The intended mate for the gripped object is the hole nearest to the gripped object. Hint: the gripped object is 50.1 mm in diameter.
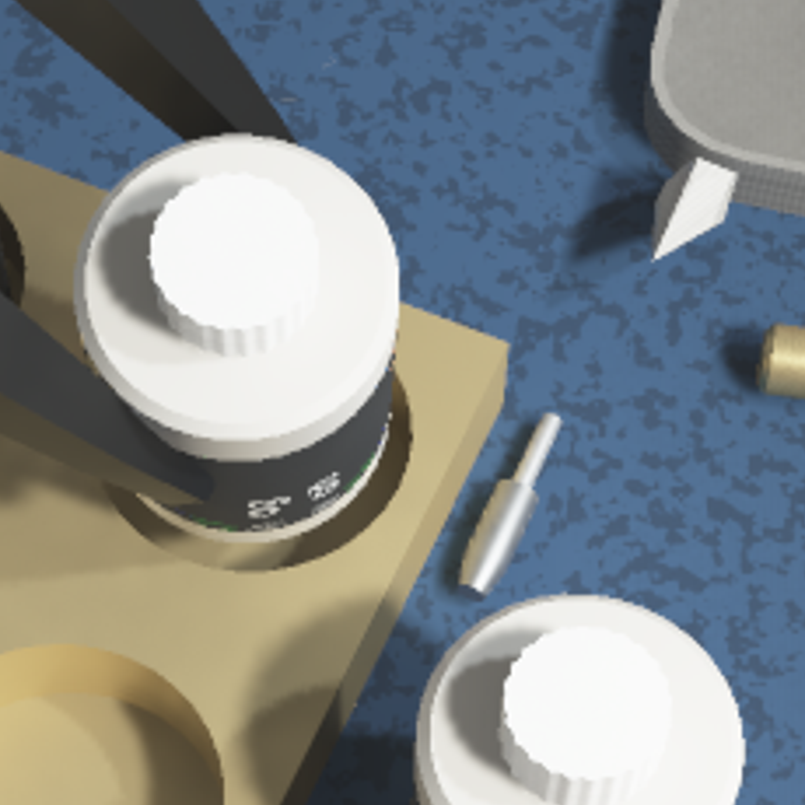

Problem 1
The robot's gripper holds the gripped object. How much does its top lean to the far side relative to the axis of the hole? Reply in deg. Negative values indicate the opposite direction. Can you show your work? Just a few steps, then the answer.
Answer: Lower end at (247, 410)
50 mm back along its center line: (239, 310)
If it were straight, that would be at (236, 247)
The difference has a component of 58.2 px to the near side
At about 5.25 px/mm, that's 58.2 / 5.25 = 11.1 mm
Its top leans asin(11.1 / 50) = 13° that way, so its lower end points to the far side
Answer: -13
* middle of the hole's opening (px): (252, 430)
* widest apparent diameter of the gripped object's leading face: 260 px
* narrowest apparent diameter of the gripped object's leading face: 245 px
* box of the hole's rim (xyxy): [92, 296, 412, 571]
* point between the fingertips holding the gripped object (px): (260, 354)
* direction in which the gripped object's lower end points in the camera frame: [-0.04, 0.27, 0.96]
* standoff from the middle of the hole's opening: 9.5 mm
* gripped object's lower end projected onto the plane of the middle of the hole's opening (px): (249, 437)
